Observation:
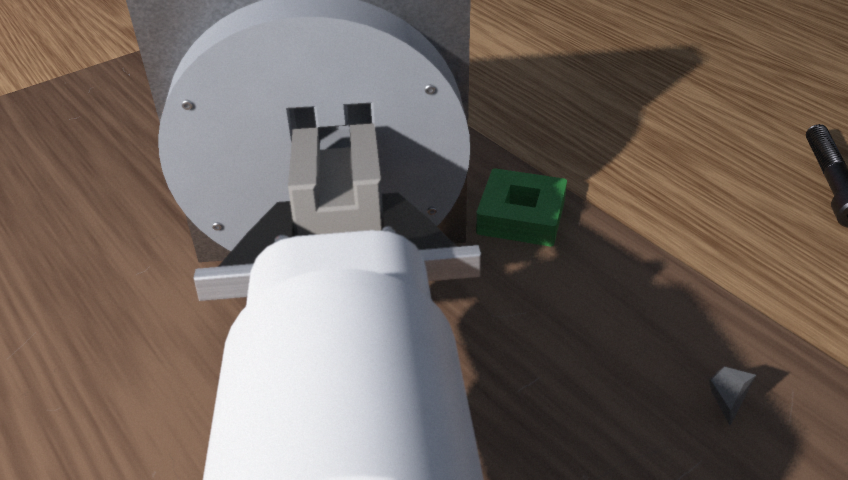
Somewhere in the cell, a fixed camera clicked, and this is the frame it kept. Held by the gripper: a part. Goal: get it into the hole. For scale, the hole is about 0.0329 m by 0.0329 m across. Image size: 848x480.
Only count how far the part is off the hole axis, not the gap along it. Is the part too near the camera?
No

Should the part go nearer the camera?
Yes

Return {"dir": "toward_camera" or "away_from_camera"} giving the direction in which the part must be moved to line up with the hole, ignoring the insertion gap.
{"dir": "toward_camera"}

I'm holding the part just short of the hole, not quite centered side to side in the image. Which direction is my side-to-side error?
Rightward.

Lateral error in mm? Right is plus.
1.4 mm

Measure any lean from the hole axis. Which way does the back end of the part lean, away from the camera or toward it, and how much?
Toward the camera, 7 degrees.

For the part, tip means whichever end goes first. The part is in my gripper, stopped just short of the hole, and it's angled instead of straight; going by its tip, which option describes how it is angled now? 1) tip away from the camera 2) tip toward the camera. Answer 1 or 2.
1
